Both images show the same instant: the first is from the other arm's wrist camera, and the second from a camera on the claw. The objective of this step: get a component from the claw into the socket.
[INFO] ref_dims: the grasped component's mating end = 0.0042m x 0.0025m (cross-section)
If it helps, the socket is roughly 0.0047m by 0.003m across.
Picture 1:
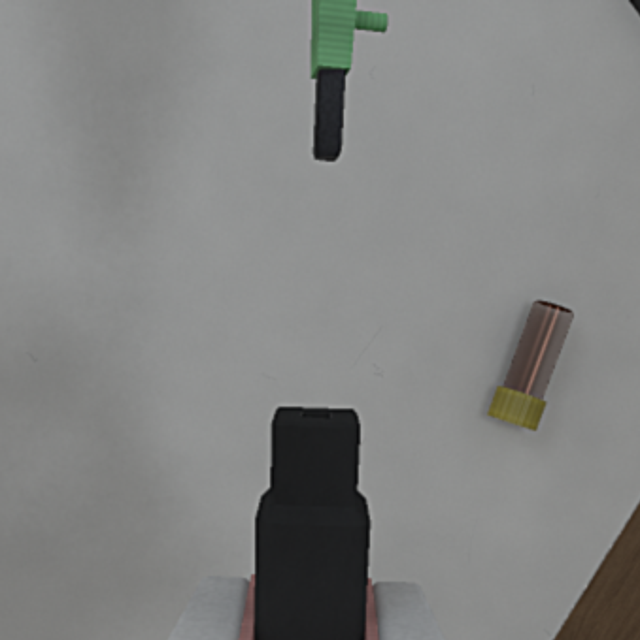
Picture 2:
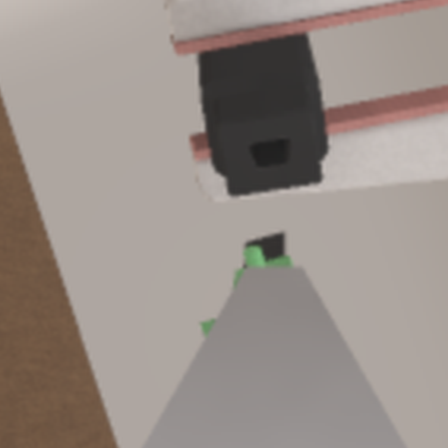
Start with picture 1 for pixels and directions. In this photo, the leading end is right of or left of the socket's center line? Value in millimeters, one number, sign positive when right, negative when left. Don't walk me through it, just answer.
+0.2
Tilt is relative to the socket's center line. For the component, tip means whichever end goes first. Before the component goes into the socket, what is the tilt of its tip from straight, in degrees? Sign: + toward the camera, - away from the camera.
+3.3°
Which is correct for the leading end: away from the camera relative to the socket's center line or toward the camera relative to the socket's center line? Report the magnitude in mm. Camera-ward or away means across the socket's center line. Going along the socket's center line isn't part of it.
Away, 1.6 mm
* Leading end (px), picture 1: [326, 158]
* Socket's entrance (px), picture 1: [316, 414]
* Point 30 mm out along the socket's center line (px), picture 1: [326, 100]
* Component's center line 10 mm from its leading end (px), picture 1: [331, 46]
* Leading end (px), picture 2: [268, 245]
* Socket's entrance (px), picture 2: [270, 154]
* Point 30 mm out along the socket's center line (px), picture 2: [288, 265]
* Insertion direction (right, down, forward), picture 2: [-0.06, -0.44, 0.90]
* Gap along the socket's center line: 25.1 mm
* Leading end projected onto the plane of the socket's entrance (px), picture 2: [255, 155]
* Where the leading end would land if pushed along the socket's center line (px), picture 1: [318, 412]
